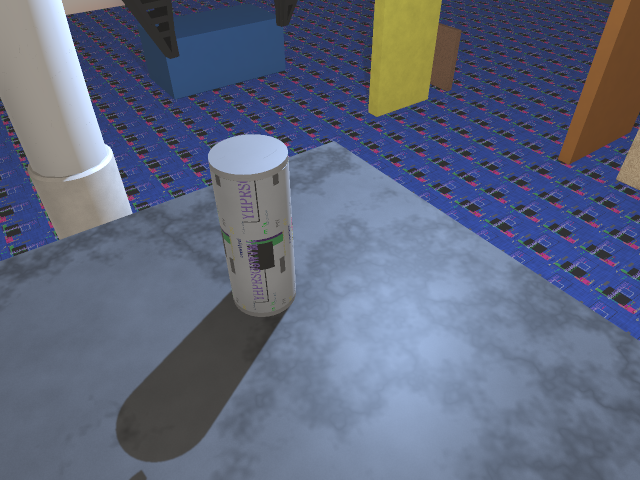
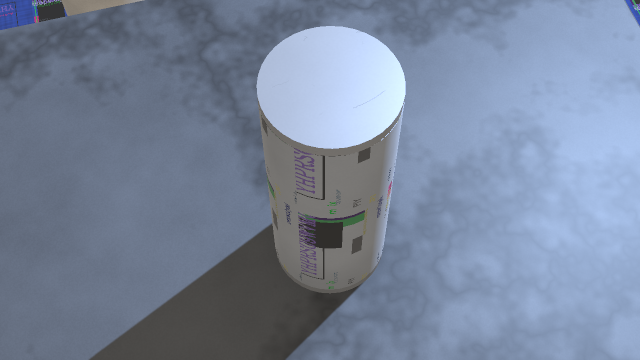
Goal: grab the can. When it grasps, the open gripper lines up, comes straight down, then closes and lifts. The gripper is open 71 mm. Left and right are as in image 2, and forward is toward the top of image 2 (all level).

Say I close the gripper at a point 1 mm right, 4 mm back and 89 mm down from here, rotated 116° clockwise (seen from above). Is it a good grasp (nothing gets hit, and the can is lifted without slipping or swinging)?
Yes
